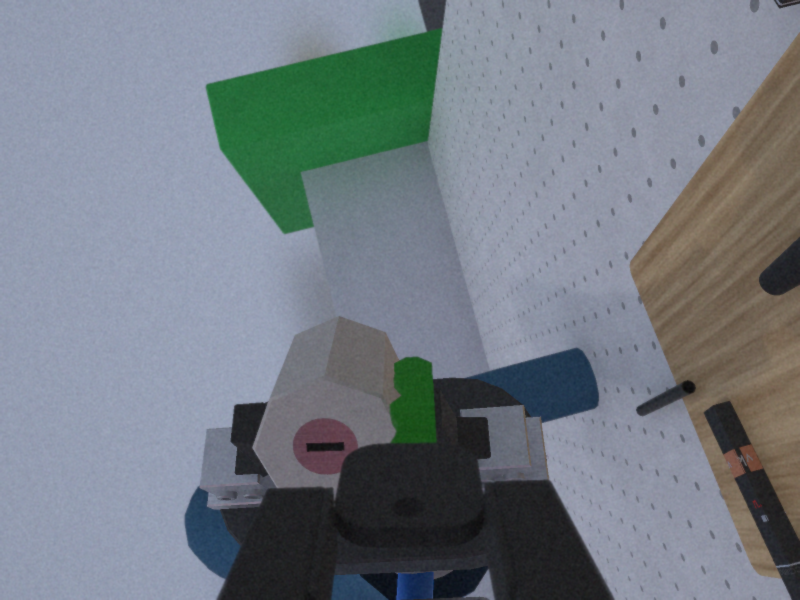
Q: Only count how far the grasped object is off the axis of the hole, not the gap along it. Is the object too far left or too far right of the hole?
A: right
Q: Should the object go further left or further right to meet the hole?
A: left
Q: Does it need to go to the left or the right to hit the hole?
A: left
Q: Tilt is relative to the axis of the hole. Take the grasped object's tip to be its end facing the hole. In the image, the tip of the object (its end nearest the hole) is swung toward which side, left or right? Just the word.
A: right
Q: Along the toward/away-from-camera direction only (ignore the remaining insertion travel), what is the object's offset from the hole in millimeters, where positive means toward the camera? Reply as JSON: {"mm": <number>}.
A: {"mm": 21.9}
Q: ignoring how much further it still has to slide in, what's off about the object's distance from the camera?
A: it's too close
